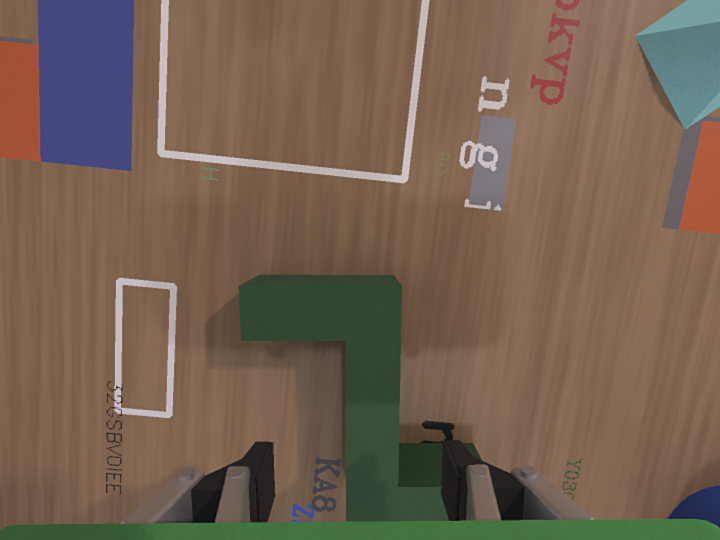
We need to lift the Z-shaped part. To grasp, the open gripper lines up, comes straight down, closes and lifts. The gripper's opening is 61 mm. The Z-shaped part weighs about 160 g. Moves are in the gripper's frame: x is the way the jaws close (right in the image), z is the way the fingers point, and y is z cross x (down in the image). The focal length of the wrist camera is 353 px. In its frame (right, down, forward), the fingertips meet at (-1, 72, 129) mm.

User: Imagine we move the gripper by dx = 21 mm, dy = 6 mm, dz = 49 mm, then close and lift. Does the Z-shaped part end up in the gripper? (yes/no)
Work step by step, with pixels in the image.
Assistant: Open fingertips: (339, 411) and (460, 411)
Their height above the table: 18 mm
Way in: clear.
The fingers overlap it by 15 mm from their tips.
Width at the pads: 24 mm
Once gripped, the pads press on it head-on.
Weight: about 160 g
Center of mass: (371, 398), 7 mm horizontally from the middle of where it's gripped
The pads can hold that.
Answer: yes

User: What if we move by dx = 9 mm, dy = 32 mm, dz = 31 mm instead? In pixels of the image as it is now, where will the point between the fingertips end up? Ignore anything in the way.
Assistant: (378, 485)

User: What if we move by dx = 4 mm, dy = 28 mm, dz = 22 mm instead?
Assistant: (367, 492)

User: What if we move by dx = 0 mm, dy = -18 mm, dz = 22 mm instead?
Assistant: (357, 393)

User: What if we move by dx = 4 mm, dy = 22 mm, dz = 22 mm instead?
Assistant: (367, 478)

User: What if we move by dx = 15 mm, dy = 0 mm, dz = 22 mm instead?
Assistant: (392, 432)

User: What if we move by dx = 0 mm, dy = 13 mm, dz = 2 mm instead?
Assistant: (358, 496)

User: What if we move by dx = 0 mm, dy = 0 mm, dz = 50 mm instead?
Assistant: (357, 400)
